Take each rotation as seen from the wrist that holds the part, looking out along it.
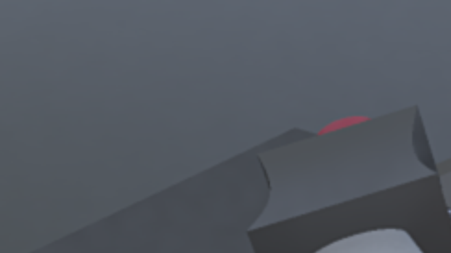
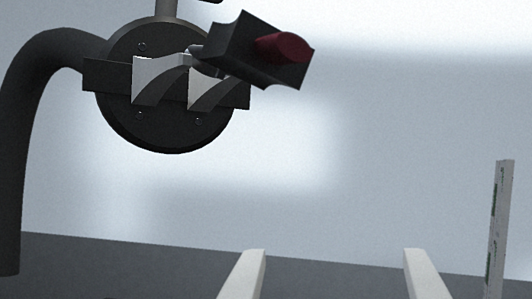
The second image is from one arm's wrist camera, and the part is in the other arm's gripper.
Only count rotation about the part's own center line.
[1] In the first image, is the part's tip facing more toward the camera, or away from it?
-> away

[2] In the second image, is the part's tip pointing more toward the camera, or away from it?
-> toward

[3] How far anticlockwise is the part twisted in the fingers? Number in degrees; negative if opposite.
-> +17
